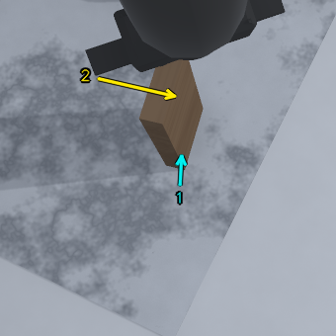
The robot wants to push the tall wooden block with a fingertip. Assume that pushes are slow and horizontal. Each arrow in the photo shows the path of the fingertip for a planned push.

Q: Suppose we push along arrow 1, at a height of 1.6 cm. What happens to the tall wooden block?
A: It slides along with almost no turn.
